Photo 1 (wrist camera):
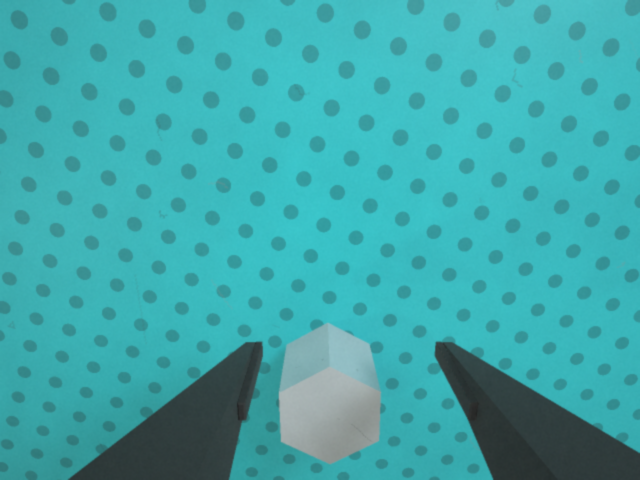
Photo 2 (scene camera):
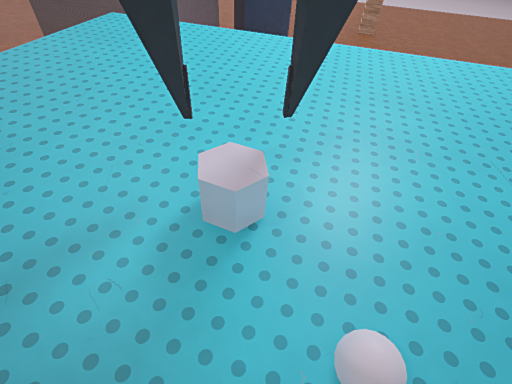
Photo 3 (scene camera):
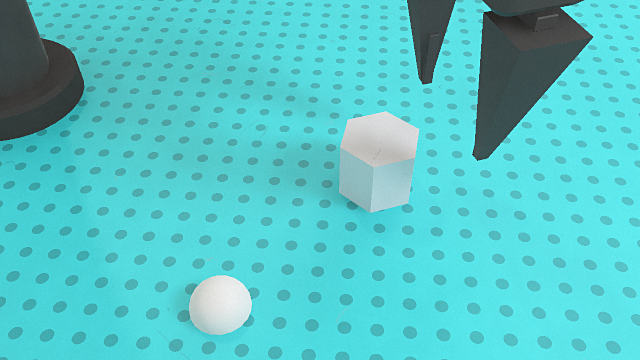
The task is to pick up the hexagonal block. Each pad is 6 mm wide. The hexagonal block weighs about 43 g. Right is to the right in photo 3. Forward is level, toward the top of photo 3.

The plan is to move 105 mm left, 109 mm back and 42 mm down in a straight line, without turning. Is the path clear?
No
